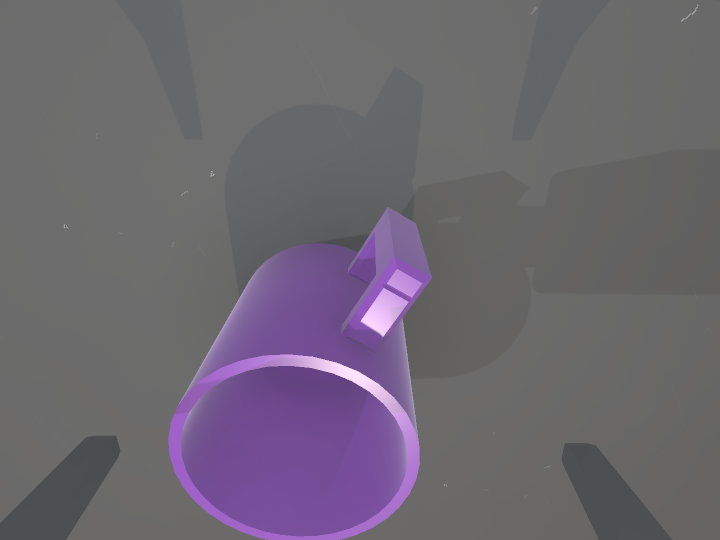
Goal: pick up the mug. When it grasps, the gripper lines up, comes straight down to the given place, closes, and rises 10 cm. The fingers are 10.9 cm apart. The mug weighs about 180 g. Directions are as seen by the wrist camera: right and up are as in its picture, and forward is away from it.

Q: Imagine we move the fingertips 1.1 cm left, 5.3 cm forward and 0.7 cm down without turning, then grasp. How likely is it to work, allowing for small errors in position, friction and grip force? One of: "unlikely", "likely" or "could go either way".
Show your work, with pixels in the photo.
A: Open fingertips: (164, 408) and (467, 413)
Their height above the table: 4.9 cm
Way in: clear.
The fingers overlap it by 3.2 cm from their tips.
Width at the pads: 6.9 cm
Once gripped, the pads press on it about 10° from head-on.
Weight: about 180 g
Center of mass: (320, 352), 1.6 cm horizontally from the middle of where it's gripped
The pads can hold that.
Answer: likely
